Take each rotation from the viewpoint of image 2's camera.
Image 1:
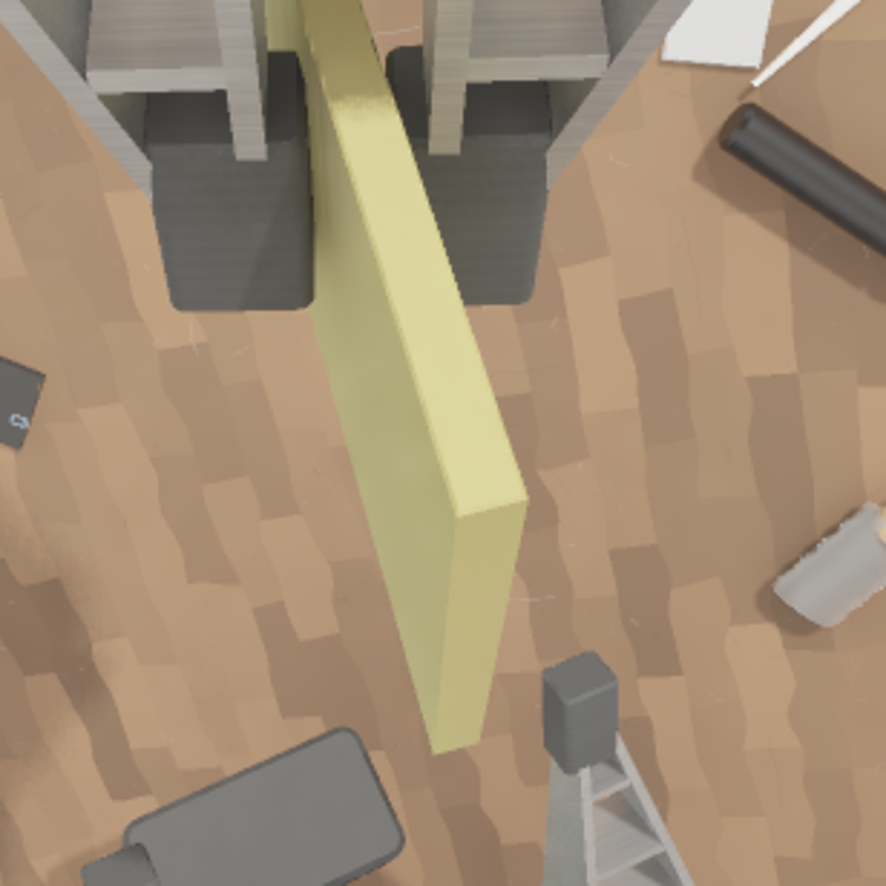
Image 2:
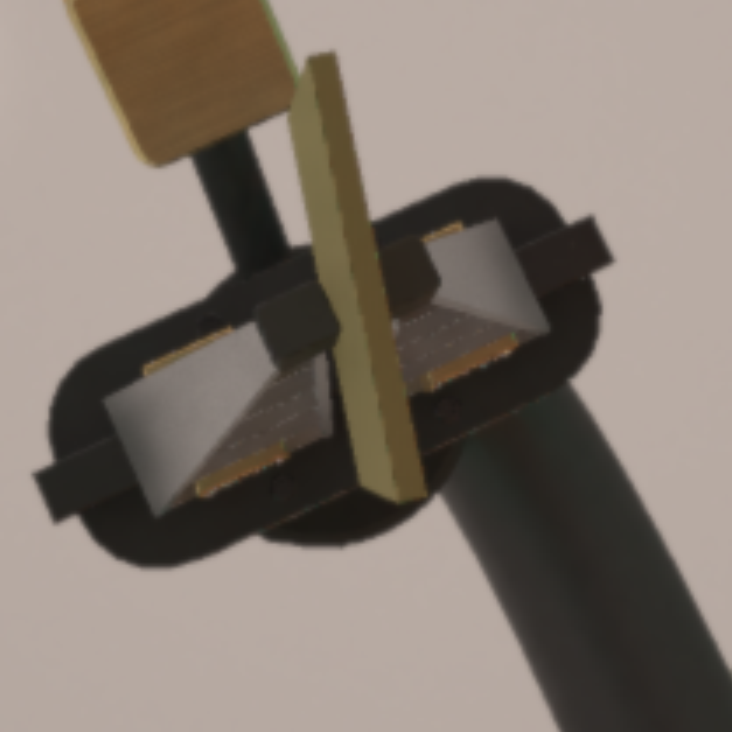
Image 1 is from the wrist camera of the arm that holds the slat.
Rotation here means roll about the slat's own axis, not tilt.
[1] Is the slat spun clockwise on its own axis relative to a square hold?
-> yes
